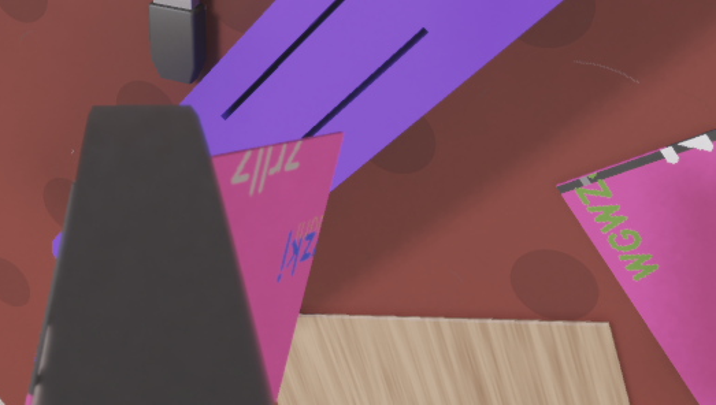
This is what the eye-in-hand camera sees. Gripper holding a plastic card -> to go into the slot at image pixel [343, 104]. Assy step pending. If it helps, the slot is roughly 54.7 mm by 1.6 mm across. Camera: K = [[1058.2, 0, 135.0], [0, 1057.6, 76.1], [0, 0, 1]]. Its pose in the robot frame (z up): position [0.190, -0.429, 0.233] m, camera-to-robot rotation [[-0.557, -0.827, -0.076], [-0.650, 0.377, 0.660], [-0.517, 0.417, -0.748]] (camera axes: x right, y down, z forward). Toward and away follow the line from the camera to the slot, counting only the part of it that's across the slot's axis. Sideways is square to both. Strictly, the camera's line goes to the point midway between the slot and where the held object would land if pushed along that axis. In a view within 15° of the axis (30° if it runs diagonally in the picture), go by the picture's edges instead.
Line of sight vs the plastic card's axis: 25°
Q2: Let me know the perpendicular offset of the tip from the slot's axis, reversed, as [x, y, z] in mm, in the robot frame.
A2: [14.9, 2.5, 0.0]
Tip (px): (308, 268)
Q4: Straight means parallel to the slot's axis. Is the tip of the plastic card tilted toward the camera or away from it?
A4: away
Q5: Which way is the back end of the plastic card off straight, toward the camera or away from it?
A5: Toward the camera, by 20°.
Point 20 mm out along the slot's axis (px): (307, 146)
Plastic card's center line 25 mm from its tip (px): (250, 295)
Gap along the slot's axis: 45.2 mm
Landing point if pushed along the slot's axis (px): (389, 155)
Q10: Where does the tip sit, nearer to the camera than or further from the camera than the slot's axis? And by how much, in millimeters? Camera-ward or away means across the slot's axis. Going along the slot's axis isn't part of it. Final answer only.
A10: 3.7 mm further
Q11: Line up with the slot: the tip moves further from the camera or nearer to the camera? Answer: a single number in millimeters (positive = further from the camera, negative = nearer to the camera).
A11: -3.7
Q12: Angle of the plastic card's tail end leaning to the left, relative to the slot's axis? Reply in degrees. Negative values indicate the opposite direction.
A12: 13
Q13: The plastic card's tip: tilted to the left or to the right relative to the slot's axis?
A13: Right
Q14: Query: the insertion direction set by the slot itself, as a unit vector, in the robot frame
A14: [0.00, 0.00, -1.00]
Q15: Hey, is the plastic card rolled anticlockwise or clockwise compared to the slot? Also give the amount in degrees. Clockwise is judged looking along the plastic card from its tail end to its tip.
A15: 35° anticlockwise
